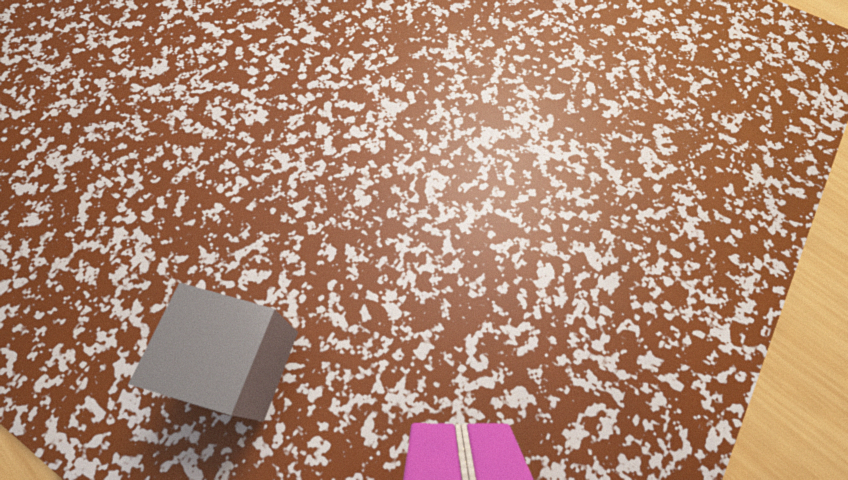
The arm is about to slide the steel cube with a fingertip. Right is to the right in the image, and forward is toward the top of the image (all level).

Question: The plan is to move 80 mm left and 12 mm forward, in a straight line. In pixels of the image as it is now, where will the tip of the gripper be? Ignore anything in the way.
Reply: (87, 387)

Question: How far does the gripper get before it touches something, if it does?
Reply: About 35 mm

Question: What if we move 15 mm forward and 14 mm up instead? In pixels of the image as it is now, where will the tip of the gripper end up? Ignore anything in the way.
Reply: (463, 363)

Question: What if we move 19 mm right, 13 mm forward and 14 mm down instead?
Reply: (532, 390)

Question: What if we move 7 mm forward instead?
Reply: (459, 414)
